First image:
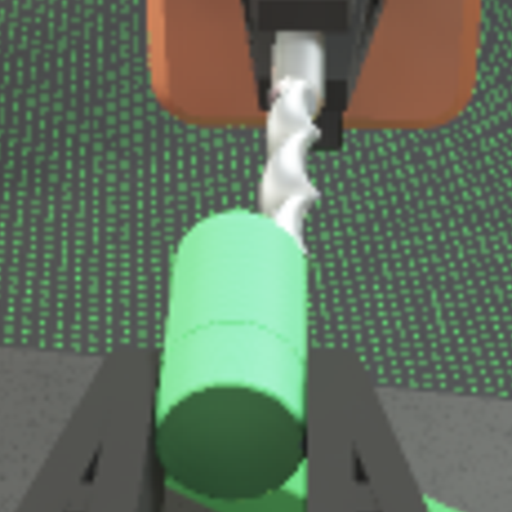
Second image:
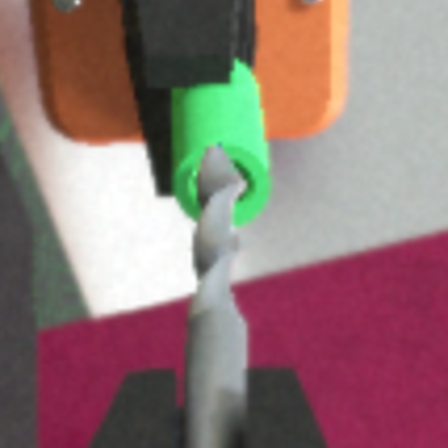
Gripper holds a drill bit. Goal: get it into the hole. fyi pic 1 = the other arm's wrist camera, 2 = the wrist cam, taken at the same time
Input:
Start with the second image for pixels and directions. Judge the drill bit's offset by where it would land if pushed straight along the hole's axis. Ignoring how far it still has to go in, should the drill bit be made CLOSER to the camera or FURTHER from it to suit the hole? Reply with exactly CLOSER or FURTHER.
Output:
FURTHER
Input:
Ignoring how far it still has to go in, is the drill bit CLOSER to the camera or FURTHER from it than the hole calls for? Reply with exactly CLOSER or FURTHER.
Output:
CLOSER
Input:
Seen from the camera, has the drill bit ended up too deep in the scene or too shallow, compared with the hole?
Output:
Too shallow
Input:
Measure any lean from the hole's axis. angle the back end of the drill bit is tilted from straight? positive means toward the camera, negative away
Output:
+1.6°
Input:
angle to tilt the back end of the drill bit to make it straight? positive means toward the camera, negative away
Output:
-1.6°
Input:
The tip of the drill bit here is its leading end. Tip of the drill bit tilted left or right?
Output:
Right
